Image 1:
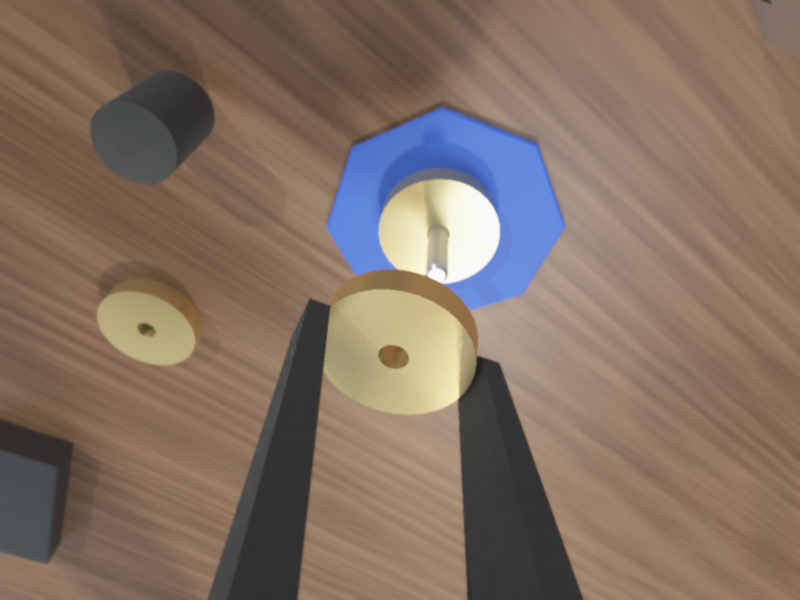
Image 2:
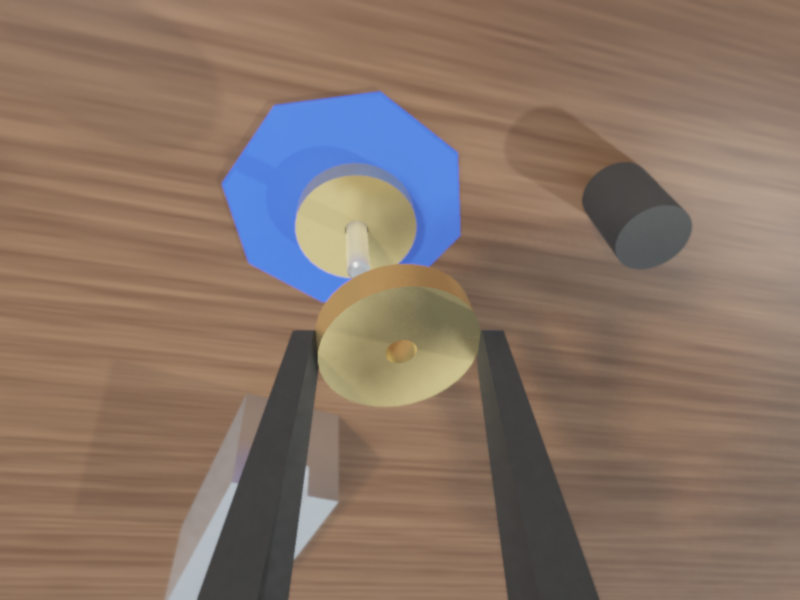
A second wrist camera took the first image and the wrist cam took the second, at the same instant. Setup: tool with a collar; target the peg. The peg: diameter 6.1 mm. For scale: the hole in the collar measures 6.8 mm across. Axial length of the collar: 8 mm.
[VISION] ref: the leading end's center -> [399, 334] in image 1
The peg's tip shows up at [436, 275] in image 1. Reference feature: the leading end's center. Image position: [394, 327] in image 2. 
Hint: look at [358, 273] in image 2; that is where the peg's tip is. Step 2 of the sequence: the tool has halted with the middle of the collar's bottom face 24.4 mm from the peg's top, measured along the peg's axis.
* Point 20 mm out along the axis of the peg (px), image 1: [434, 325]
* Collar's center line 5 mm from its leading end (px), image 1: [395, 348]
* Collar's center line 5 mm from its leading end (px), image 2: [398, 342]
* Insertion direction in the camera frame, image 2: [-0.09, -0.62, 0.78]
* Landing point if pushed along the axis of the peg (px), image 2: [386, 263]
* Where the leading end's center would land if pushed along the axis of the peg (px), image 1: [407, 272]
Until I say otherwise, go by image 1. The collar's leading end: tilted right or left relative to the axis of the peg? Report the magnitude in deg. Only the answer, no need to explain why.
5° right
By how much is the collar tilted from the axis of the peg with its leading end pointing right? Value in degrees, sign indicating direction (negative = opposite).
5
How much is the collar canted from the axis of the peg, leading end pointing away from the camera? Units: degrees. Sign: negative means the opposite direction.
2
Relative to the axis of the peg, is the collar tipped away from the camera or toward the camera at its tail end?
Toward
